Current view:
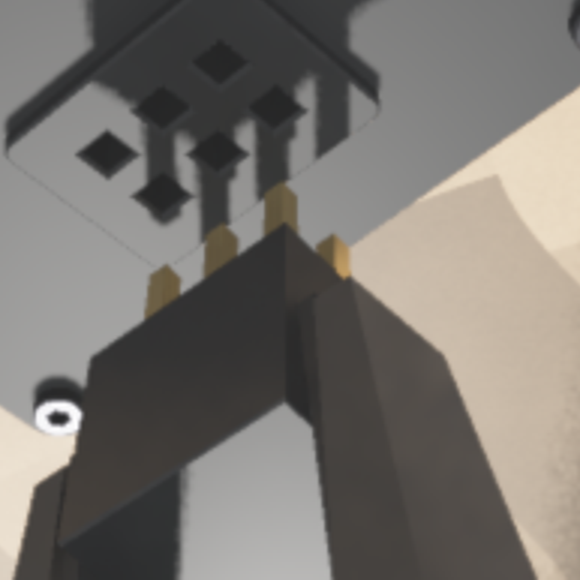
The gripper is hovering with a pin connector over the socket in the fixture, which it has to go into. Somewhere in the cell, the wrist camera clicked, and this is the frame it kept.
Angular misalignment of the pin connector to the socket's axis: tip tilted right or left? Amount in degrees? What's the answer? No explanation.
Right, 5 deg
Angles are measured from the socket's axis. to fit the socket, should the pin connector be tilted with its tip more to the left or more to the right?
left
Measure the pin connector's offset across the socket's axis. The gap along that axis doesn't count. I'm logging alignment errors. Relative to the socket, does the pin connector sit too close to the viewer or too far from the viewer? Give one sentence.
It sits too far from the viewer.
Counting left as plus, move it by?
5.0 mm
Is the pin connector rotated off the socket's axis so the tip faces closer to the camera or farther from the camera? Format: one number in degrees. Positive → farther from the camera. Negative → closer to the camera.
7
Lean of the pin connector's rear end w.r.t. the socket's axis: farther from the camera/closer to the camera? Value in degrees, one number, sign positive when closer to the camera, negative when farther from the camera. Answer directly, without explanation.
7
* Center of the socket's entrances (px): [190, 132]
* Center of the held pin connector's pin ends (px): [248, 261]
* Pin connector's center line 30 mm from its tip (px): [239, 485]
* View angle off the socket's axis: 40 deg
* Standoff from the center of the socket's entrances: 4.2 mm
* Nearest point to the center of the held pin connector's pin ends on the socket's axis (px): [191, 160]
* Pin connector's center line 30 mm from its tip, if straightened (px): [270, 516]
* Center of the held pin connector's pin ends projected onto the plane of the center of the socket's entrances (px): [245, 232]
